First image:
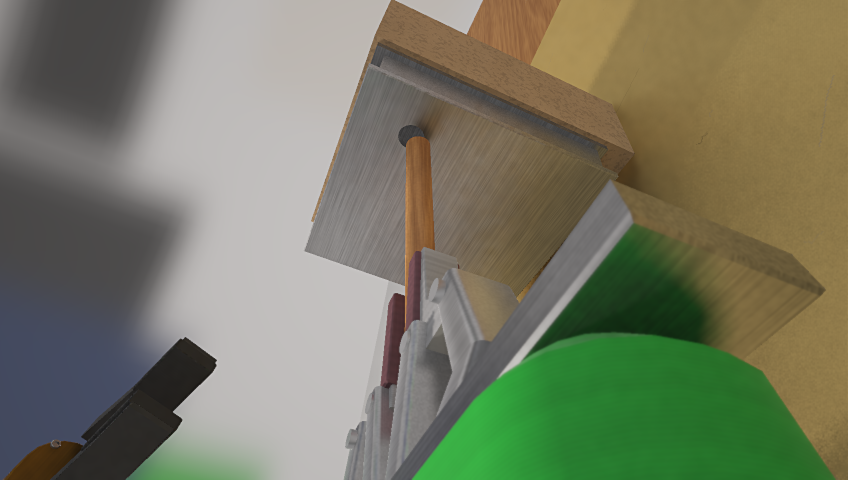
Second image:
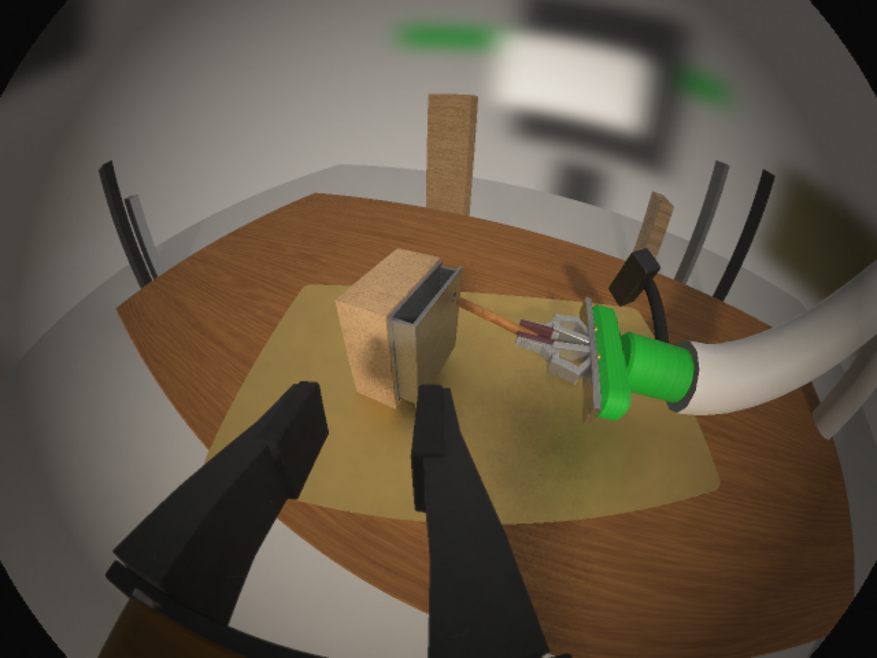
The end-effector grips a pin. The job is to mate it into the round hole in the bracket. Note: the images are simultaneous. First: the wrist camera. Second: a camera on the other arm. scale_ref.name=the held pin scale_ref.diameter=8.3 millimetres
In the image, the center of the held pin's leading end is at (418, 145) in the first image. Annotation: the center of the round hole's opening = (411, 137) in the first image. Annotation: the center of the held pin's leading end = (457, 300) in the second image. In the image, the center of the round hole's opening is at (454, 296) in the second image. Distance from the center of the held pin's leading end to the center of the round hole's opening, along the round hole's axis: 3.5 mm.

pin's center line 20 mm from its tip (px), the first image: (418, 184)
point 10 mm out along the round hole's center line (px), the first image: (408, 152)
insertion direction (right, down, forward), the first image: [0.07, -0.66, 0.75]
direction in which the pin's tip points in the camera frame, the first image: [-0.03, -0.75, 0.66]
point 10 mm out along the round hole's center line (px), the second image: (465, 300)
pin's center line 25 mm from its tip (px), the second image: (483, 313)
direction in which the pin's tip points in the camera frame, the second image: [-0.87, -0.44, 0.24]
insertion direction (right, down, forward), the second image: [-0.91, -0.29, 0.29]
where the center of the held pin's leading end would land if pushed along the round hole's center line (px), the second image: (453, 299)
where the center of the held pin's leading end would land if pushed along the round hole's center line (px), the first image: (419, 140)

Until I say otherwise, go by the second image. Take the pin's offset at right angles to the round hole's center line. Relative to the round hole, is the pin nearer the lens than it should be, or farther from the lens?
Farther

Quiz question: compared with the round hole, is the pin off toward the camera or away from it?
Away from it

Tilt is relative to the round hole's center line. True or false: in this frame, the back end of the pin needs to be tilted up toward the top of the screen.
True

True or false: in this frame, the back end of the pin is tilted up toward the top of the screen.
False

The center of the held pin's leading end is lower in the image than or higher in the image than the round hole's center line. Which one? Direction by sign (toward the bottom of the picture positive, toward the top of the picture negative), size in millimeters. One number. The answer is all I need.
+2.3

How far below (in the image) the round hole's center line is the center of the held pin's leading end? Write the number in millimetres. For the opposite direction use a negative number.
+2.3

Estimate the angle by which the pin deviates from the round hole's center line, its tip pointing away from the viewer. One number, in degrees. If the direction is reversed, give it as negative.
-1

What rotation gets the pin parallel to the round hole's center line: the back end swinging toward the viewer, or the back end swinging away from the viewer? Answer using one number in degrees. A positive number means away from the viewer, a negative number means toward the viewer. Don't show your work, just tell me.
-1

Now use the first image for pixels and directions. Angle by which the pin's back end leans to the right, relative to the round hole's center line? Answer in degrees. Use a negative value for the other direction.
+7

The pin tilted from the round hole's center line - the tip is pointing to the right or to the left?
left
